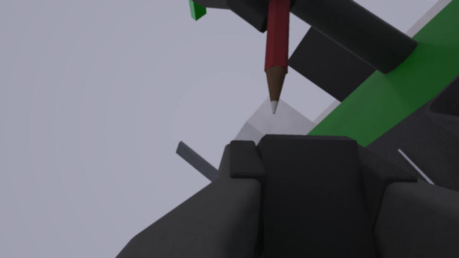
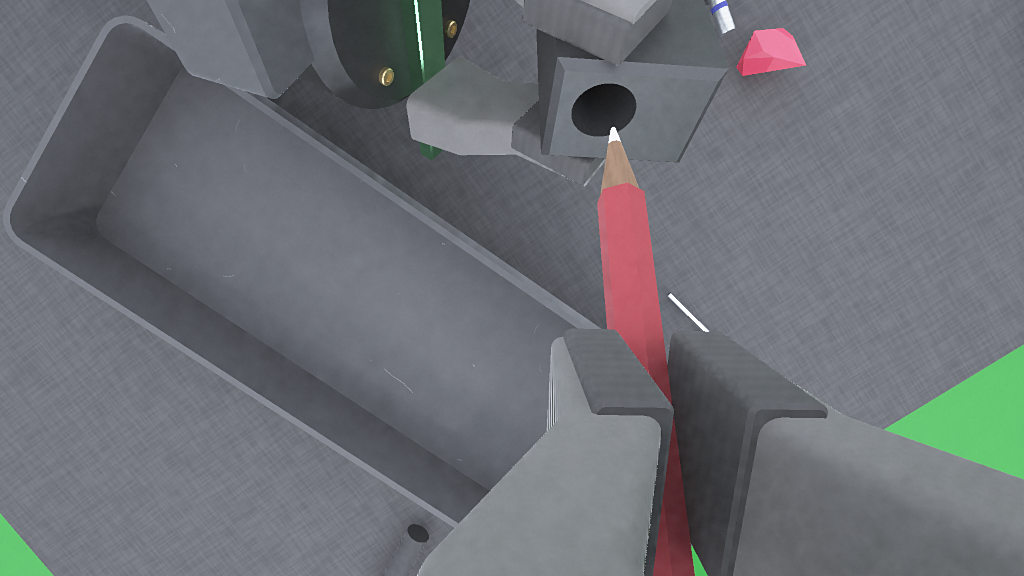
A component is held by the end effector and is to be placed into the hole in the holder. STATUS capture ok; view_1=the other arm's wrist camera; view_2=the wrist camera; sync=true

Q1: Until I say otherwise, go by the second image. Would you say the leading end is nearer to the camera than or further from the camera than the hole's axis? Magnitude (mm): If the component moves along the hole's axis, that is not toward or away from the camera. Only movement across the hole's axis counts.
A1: 4.2 mm nearer
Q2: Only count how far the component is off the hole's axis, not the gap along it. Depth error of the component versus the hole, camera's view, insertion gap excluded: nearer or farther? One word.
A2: nearer
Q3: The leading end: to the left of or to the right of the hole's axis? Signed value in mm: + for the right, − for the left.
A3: 1.5
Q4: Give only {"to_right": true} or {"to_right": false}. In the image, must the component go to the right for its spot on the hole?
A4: {"to_right": false}
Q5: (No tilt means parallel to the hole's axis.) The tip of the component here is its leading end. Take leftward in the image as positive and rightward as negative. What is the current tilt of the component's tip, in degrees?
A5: -1.9°
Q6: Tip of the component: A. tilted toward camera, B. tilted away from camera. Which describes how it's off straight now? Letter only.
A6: A
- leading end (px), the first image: (273, 113)
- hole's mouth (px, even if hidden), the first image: (288, 143)
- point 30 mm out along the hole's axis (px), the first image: (283, 66)
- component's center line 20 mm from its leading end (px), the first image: (276, 65)
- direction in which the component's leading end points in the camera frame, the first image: [-0.11, 0.95, -0.30]
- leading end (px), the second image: (613, 128)
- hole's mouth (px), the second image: (603, 111)
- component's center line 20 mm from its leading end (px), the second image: (621, 210)
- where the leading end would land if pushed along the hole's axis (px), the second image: (607, 94)
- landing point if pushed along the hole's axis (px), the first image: (275, 142)
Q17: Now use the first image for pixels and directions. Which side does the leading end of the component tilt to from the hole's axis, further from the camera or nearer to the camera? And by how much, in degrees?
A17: 1.3° nearer
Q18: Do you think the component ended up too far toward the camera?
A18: Yes
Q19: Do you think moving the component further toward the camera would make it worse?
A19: Yes
